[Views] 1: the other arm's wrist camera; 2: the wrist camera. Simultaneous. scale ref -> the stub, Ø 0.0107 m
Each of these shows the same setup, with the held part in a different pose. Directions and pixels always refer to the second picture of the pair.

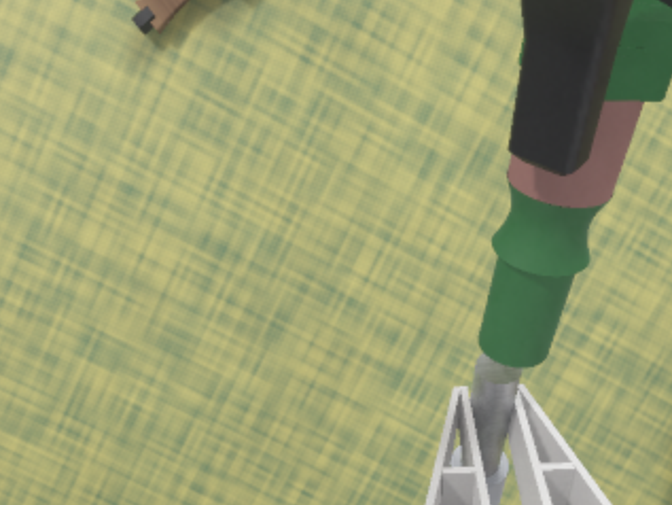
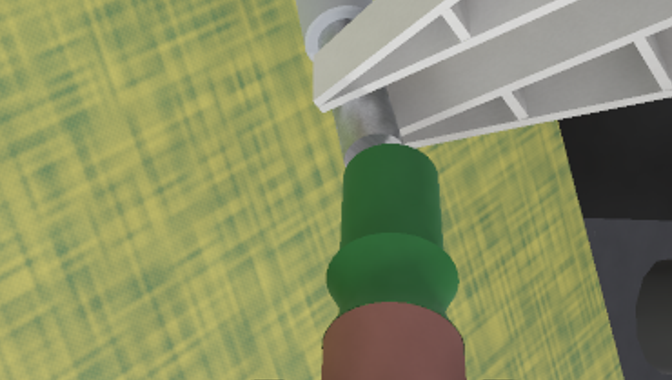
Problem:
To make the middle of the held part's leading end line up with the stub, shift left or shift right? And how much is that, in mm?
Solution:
left, 2 mm
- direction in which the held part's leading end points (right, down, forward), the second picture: [0.16, -0.62, 0.77]

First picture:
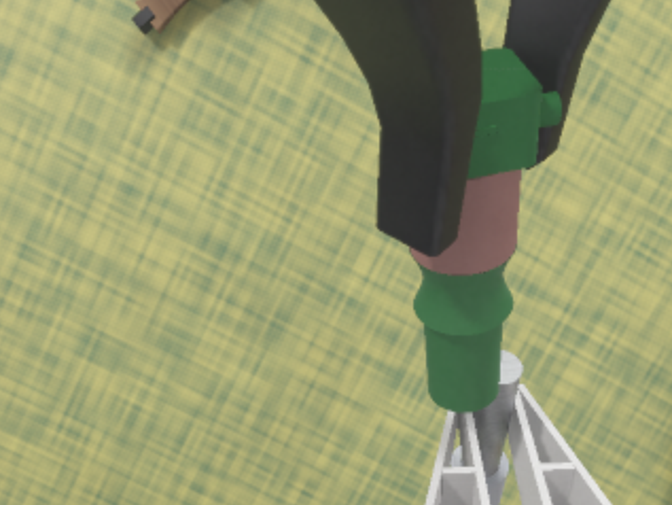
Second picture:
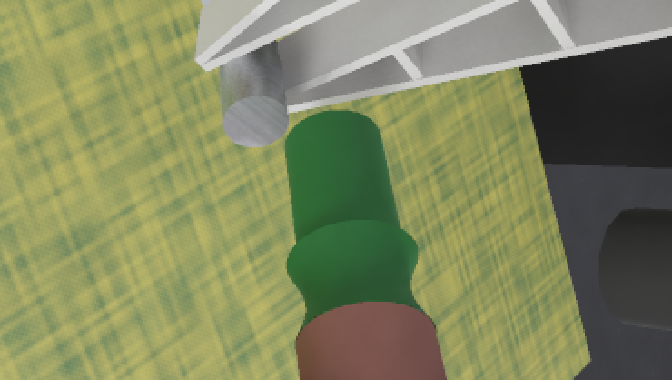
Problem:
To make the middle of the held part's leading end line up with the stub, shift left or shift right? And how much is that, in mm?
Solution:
left, 12 mm
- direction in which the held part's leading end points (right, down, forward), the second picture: [-0.01, -0.74, 0.67]

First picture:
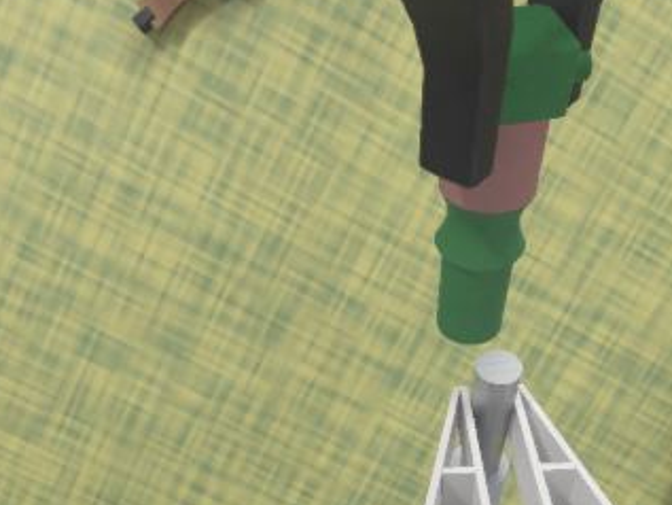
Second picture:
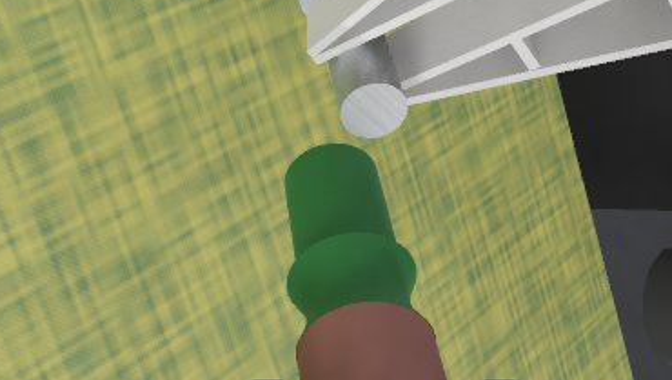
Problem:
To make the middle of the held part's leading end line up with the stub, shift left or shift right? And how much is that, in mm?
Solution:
right, 9 mm
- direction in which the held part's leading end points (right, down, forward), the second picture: [0.00, -0.62, 0.78]

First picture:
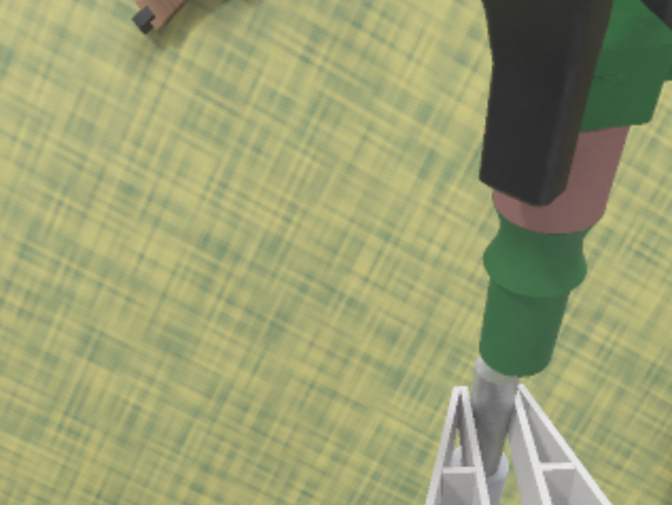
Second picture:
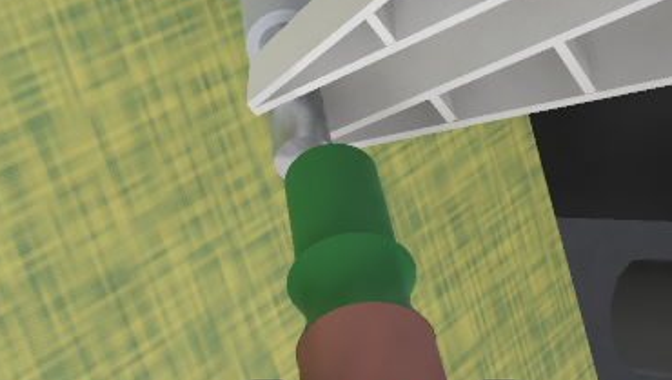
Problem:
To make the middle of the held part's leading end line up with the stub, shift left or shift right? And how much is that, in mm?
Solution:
left, 4 mm
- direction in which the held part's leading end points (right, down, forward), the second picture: [0.00, -0.62, 0.78]
